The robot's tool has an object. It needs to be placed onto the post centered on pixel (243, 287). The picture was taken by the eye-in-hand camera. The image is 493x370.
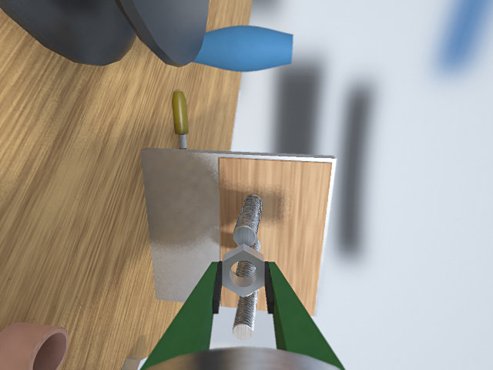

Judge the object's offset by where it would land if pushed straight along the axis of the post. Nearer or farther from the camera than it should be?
nearer

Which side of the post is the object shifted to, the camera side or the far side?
The camera side, 16 mm.

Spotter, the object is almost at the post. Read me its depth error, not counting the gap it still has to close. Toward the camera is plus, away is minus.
+16 mm

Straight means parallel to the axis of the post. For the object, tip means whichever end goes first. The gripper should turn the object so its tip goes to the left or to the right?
So the tip goes to the right.

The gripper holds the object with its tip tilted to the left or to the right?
The tip is tilted to the left.

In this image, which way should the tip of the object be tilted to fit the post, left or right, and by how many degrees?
Right, 5 degrees

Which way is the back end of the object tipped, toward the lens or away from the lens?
Toward the lens
